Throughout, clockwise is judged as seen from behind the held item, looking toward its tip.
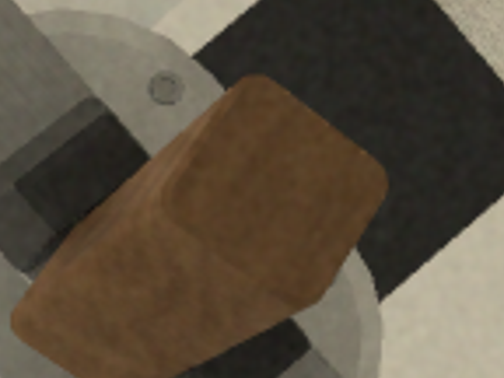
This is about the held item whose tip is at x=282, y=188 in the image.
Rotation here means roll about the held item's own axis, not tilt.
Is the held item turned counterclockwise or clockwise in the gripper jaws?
Clockwise
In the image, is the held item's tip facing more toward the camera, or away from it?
Toward
